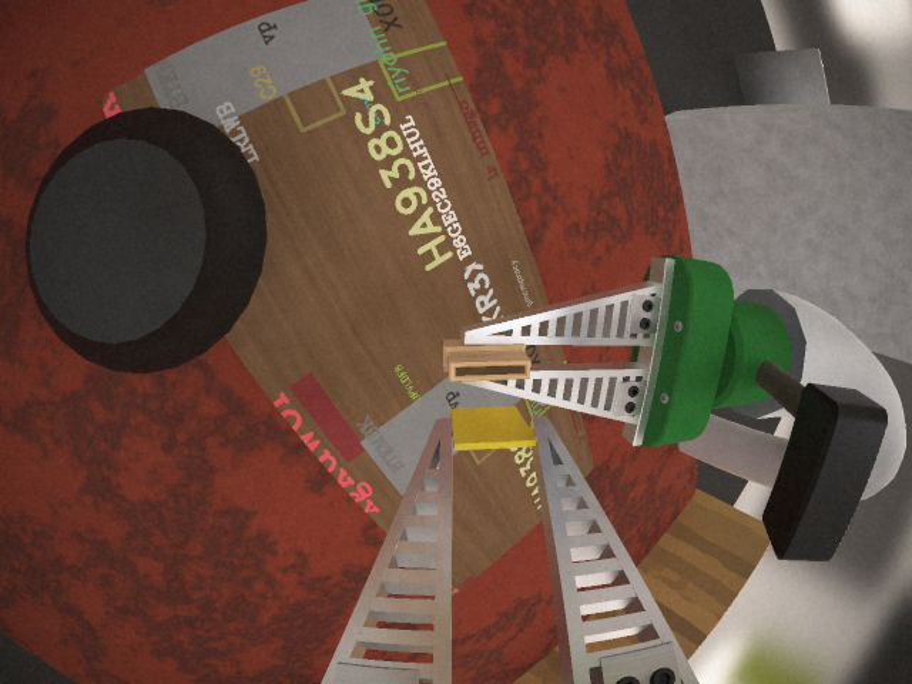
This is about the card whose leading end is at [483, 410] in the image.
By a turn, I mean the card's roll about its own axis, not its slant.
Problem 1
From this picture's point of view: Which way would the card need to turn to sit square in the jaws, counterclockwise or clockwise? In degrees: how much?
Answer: 0°
